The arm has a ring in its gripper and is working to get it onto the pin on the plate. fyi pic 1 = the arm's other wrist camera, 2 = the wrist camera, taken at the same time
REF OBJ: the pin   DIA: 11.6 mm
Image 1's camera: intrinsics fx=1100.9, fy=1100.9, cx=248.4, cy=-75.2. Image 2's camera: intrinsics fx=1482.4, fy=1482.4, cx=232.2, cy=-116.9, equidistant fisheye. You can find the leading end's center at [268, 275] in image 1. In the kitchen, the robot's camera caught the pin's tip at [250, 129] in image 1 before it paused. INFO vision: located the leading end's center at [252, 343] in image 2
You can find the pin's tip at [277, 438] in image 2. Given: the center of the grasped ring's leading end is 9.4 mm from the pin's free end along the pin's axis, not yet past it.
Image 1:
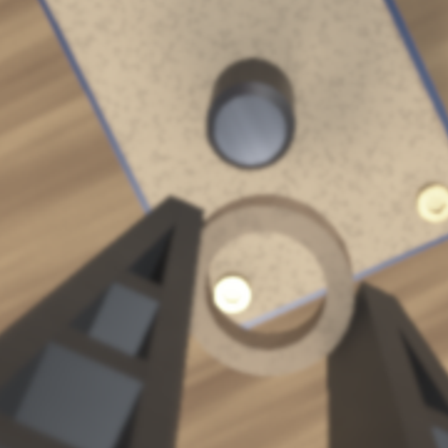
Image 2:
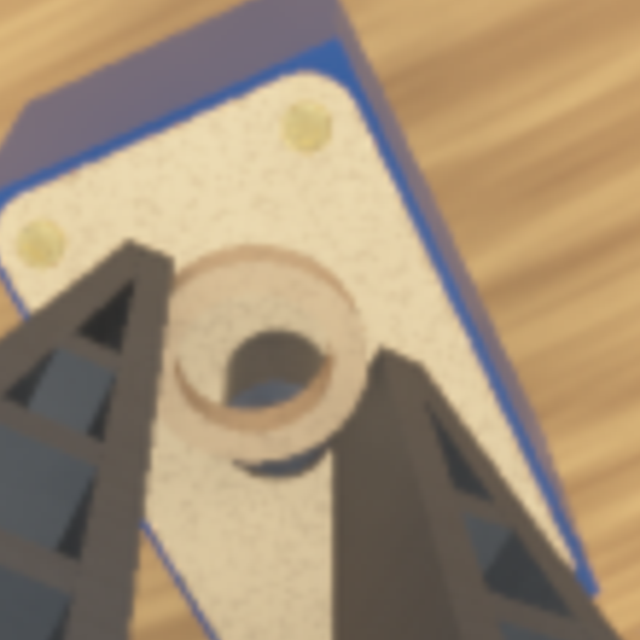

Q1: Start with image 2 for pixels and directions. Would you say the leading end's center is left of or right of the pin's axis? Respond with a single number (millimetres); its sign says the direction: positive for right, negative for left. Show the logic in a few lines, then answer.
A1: Leading end at [252, 343], pin at [277, 438]
Gap along the axis ≈ 9.4 mm
Pushed straight on, it lands at [253, 304]
Its miss has a component of 25.3 px left
Scale that way ≈ 10.14 px/mm
Offset = 25.3 / 10.14 = 2.5 mm
Answer: -2.5
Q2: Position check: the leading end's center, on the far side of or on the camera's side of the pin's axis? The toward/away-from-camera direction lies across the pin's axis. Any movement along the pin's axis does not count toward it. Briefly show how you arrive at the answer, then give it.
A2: Image 2: leading end at [252, 343], pin at [277, 438]
Image 1: leading end at [268, 275], pin at [250, 129]
Let g be the gap along the axis, d the offset away from image 2's camera, and s the offset to the right in image 2
s ≈ -2.5 mm
In image 2 it looks -8.8 mm out along the axis: 0.47 g + 0.88 d + 0.02 s = -8.8
In image 1 it looks 16.8 mm out along the axis: 0.29 g - 0.95 d + 0.08 s = 16.8
Solving: g = 9.5 mm, d = -15.0 mm
Answer: camera's side
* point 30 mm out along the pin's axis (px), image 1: [241, 220]
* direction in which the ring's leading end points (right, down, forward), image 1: [0.09, -0.08, 0.99]
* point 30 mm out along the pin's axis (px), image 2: [276, 603]
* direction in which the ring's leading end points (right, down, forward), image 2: [-0.03, -0.14, 0.99]
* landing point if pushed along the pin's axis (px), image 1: [268, 244]
